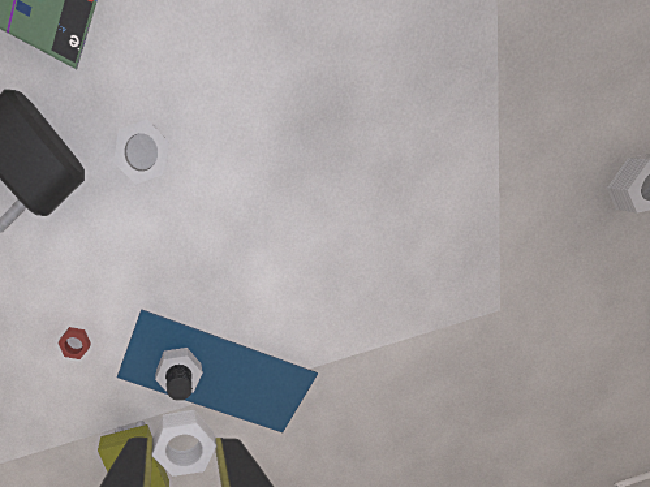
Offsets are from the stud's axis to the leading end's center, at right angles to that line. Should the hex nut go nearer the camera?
No
